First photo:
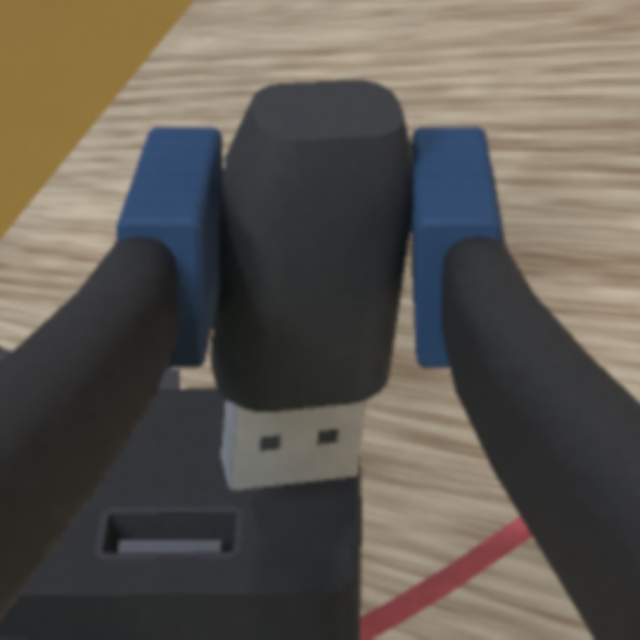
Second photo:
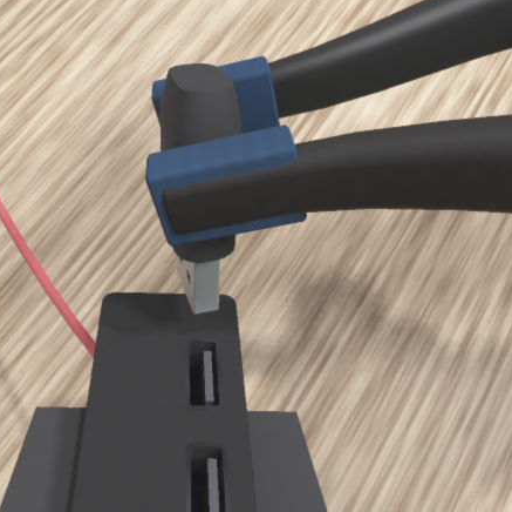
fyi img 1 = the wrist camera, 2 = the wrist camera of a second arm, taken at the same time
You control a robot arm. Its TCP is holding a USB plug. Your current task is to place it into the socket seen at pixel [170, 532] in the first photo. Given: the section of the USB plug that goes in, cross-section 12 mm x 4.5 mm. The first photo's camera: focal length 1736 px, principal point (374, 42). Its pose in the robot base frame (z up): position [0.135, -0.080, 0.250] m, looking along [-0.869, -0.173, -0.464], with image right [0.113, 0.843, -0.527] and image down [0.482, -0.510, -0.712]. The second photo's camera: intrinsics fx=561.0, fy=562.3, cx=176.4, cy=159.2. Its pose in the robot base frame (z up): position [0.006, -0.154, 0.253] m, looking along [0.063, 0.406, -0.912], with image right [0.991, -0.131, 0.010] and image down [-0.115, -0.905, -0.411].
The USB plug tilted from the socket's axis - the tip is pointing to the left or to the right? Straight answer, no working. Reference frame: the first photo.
Left

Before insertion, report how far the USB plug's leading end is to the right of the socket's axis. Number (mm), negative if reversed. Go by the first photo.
11.6

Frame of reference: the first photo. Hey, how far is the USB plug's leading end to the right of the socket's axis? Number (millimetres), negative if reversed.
11.6

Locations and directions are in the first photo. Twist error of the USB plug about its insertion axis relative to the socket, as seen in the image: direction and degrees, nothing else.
counterclockwise 15°

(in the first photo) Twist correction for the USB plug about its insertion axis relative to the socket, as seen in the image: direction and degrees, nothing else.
clockwise 15°

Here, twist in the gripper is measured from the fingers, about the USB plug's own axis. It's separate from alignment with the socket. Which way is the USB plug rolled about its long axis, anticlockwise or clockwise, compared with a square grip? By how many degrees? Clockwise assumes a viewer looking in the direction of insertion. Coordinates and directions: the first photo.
14° anticlockwise

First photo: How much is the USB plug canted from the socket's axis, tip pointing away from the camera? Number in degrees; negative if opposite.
-1

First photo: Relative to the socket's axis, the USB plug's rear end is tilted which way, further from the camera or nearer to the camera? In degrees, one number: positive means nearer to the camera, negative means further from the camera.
-1
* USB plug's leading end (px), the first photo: (289, 466)
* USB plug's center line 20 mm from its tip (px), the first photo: (306, 301)
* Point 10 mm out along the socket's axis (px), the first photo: (160, 459)
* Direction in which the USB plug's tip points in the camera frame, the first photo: [-0.10, 0.84, 0.53]
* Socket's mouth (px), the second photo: (203, 372)
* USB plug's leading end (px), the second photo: (196, 289)
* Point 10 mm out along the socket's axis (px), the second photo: (206, 334)
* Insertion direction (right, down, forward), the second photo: [-0.02, 0.82, 0.58]
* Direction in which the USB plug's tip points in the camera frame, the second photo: [0.01, 0.88, 0.47]
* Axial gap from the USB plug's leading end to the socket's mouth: 7.5 mm
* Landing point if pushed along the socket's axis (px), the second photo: (194, 317)
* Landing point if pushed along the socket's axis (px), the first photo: (293, 521)
